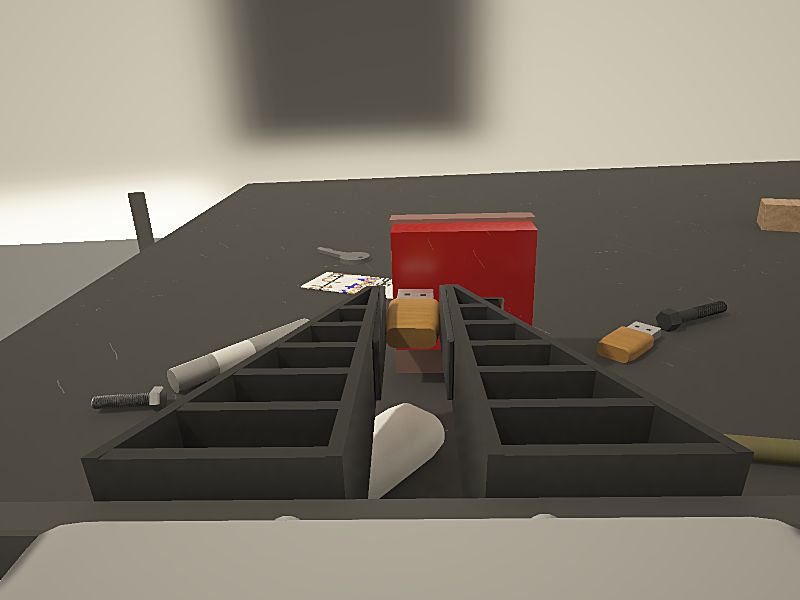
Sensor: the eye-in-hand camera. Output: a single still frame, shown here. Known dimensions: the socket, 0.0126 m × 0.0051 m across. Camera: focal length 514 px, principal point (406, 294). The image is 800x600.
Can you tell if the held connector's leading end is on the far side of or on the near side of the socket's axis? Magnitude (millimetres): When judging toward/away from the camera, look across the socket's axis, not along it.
Near side, 9.6 mm

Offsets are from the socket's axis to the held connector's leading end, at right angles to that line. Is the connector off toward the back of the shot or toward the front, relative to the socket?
Toward the front

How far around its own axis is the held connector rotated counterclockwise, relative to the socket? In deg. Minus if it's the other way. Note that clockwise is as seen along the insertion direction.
-1.0

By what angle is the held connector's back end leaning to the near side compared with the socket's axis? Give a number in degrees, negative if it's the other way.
-0.8

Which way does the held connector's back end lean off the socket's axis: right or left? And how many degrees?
Right, 0.1 degrees
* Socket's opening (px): (485, 305)
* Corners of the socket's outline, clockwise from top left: (467, 299), (502, 298), (502, 311), (467, 311)
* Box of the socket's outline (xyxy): [467, 298, 502, 311]
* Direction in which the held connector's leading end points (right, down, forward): [0.06, -0.36, 0.93]
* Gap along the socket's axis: 10.5 mm
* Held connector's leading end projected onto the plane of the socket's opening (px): (417, 284)
